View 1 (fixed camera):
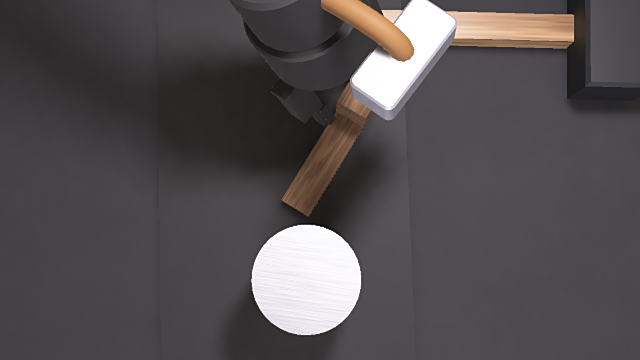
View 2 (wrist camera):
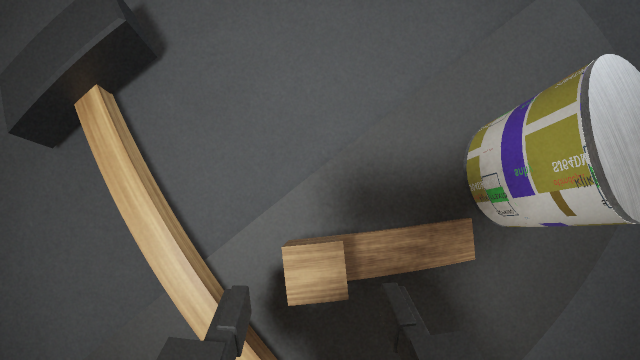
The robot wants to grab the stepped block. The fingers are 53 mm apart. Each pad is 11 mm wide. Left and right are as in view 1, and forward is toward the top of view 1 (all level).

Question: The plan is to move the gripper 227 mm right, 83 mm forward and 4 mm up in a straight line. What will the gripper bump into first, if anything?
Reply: Nothing
